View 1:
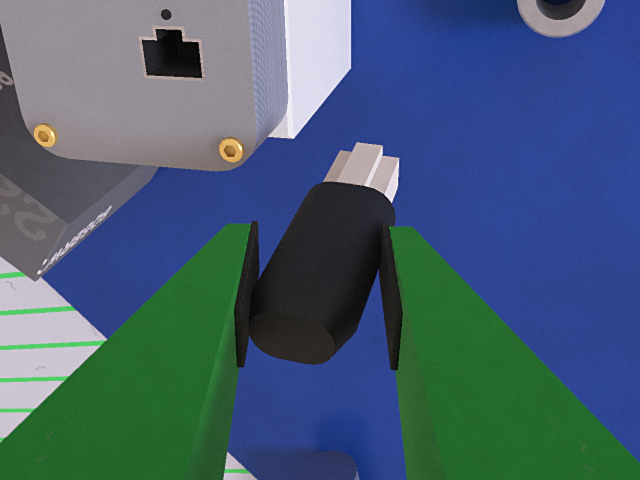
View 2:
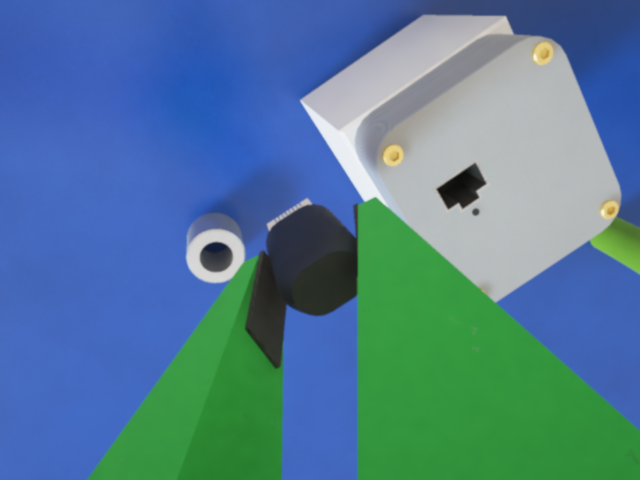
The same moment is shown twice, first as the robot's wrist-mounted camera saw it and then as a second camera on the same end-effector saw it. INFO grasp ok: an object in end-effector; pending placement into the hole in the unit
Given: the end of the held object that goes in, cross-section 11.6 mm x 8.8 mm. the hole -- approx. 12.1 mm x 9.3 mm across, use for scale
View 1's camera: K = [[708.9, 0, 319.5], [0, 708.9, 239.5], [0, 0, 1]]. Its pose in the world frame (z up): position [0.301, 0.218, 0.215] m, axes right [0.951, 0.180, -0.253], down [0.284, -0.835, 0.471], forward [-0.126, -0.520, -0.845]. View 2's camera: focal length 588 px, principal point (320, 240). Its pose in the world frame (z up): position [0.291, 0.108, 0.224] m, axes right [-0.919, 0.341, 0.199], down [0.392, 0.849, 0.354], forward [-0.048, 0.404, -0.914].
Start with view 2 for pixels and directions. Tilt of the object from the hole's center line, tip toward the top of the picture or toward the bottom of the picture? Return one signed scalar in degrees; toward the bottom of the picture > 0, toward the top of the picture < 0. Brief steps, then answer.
Tip at (294, 222)
30 mm back along its center line: (312, 254)
If it were straight, that would be at (318, 271)
The difference has a component of 17.6 px toward the top of the picture
At about 4.69 px/mm, that's 17.6 / 4.69 = 3.8 mm
Its back end leans asin(3.8 / 30) = 7° that way, so its tip points toward the bottom of the picture
Final answer: 7
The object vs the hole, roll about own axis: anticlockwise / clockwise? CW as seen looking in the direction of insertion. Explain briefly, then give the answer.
Across its tip, its midline runs from (274, 234) to (314, 209)
Matched to the hole, that would run from (274, 235) to (313, 208)
So it's rolled about 2° clockwise
Final answer: clockwise
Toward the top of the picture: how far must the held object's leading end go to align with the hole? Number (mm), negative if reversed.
5.8
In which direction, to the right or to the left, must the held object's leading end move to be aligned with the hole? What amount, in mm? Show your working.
Tip at (294, 222), hole at (461, 186)
Gap along the axis ≈ 2.6 mm
Pushed straight in, it lands at (292, 218)
Its miss has a component of 168.6 px to the left
Scale that way ≈ 3.81 px/mm
Offset = 168.6 / 3.81 = 44.3 mm
Final answer: 44.3 mm right
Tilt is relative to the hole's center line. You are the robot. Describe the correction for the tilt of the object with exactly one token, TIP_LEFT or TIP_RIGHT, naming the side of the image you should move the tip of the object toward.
TIP_LEFT
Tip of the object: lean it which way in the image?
Left
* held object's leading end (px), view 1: (369, 168)
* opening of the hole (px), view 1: (172, 58)
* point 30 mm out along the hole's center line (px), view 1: (92, 106)
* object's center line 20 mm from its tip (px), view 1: (342, 225)
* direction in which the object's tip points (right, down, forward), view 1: [0.28, -0.57, 0.77]
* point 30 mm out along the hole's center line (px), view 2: (521, 224)
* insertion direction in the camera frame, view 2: [-0.20, -0.35, 0.91]
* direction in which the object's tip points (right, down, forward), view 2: [-0.16, -0.24, 0.96]
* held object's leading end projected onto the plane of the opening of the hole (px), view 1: (371, 163)
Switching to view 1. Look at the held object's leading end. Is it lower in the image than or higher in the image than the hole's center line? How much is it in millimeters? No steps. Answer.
17.9 mm lower
